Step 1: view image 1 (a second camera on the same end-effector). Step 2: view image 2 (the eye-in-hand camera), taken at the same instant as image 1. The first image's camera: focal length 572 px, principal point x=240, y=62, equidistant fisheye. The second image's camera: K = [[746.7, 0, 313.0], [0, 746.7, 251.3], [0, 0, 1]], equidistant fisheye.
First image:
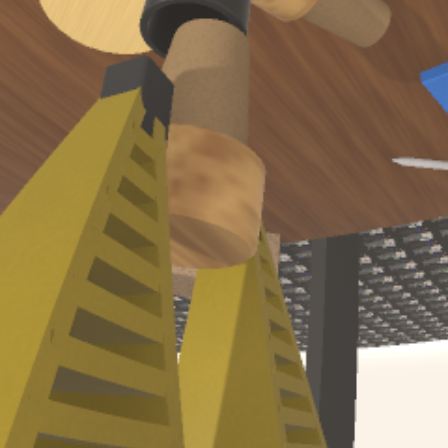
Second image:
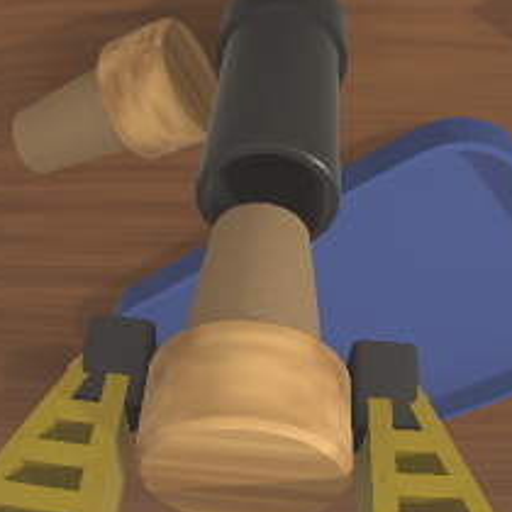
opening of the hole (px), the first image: x=192, y=35
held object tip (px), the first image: x=211, y=45
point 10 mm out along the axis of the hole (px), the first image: x=185, y=70
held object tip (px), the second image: x=260, y=240
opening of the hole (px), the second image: x=267, y=202
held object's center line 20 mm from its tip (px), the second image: x=252, y=333
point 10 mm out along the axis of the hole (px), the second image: x=263, y=244
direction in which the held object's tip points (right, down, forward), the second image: [0.01, -0.70, 0.71]
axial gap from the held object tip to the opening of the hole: 3.9 mm
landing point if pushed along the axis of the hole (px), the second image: x=262, y=224
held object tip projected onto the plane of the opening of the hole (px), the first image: x=214, y=31
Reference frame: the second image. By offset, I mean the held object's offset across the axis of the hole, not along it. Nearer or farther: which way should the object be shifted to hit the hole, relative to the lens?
Nearer
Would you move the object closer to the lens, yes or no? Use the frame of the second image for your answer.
Yes
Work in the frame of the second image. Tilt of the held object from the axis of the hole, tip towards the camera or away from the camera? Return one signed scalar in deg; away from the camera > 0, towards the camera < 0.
1.2
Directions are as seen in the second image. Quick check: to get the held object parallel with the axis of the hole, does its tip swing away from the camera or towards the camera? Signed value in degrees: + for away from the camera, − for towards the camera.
-1.2
